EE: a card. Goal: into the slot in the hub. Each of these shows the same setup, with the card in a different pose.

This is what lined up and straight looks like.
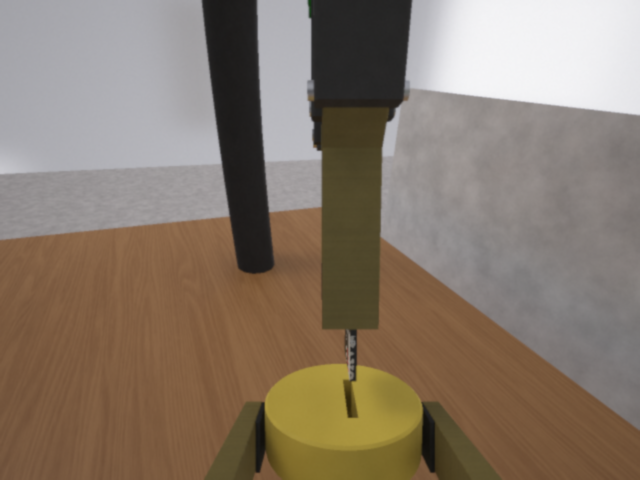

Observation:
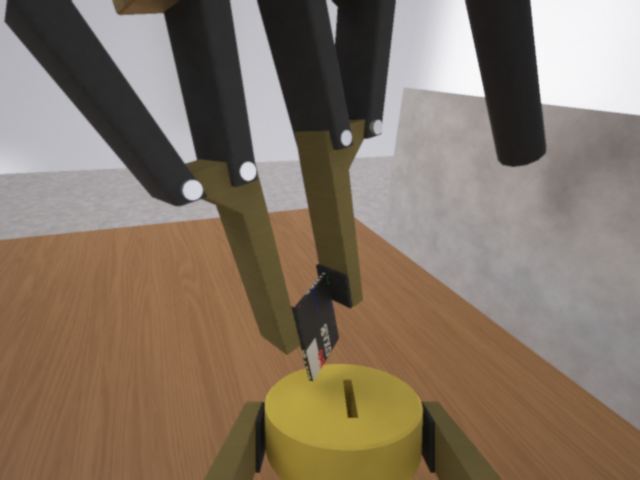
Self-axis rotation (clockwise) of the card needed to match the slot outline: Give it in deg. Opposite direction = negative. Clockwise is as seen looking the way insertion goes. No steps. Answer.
-28
